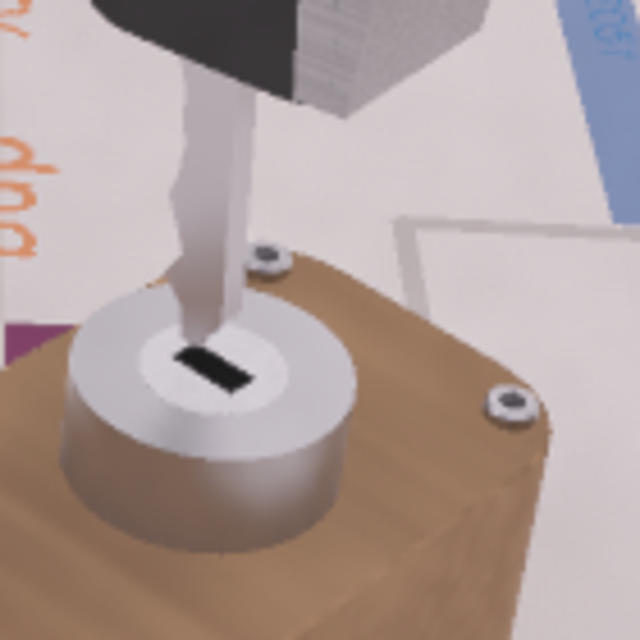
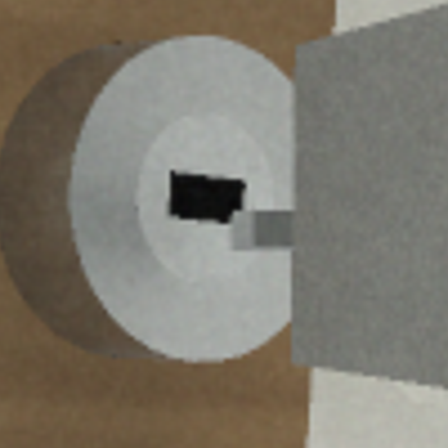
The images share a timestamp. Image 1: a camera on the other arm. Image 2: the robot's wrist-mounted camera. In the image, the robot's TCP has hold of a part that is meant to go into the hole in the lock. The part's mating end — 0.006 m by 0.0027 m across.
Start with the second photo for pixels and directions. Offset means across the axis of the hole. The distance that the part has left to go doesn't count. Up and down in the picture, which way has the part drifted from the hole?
Down
